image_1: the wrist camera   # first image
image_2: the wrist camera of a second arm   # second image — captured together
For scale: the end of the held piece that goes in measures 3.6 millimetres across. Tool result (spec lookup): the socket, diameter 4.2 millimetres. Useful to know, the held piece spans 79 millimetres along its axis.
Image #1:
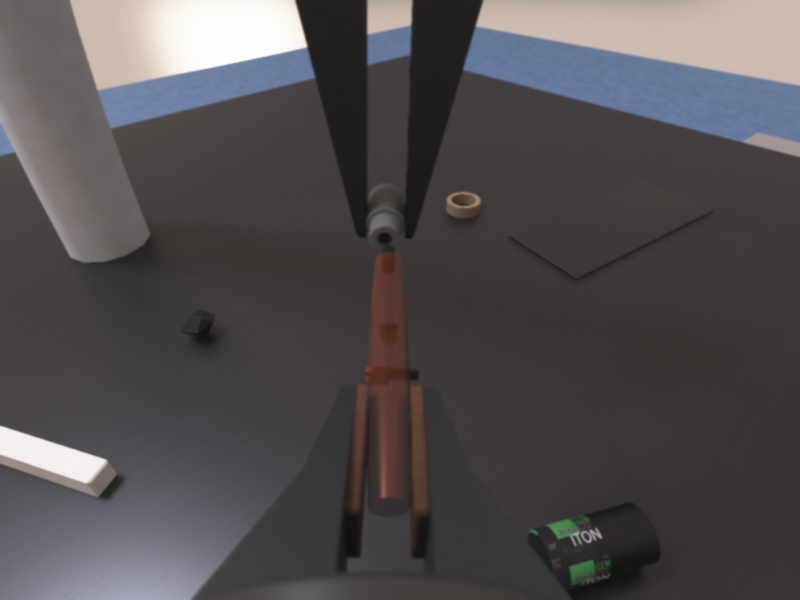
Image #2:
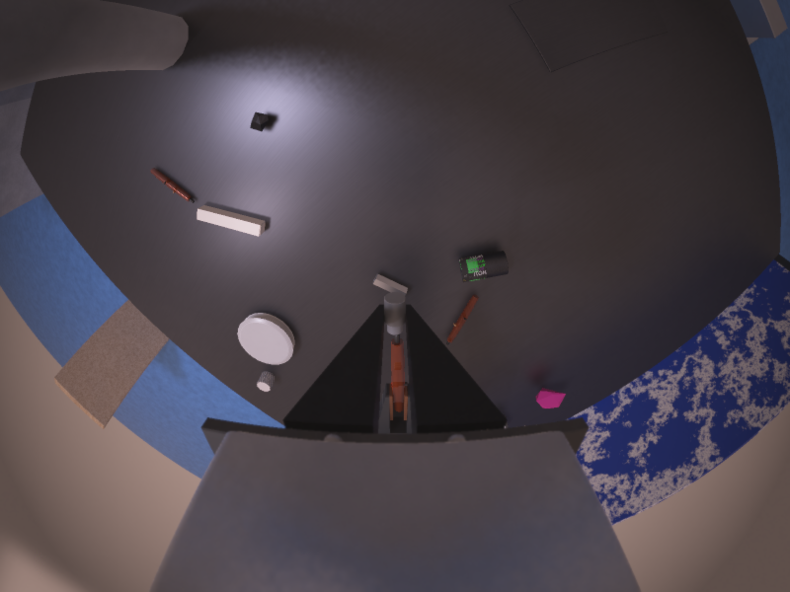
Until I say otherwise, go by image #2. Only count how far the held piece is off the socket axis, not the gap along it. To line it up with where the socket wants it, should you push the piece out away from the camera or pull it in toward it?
Pull in
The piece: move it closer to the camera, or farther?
Closer
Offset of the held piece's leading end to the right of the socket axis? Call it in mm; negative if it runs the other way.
+1
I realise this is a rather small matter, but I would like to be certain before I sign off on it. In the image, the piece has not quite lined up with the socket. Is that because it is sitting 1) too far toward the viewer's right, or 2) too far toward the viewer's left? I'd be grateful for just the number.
1
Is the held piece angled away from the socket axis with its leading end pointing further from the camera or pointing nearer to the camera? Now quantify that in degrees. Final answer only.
0°
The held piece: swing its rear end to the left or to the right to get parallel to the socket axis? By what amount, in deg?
left, 1°
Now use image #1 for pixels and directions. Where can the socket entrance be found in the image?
x=384, y=238
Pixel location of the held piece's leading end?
x=388, y=249
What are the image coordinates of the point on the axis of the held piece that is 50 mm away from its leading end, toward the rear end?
x=389, y=380
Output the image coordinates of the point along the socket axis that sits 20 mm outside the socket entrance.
x=382, y=279
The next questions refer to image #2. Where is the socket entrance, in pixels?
x=395, y=330
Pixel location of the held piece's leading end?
x=397, y=333
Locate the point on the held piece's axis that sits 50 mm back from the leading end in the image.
x=398, y=385
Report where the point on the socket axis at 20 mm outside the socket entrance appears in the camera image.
x=395, y=353
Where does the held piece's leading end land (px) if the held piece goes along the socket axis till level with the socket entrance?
x=397, y=329
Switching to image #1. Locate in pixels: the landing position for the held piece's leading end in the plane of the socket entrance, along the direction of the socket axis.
x=388, y=242
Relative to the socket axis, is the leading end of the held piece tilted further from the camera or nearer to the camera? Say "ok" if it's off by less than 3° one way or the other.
ok
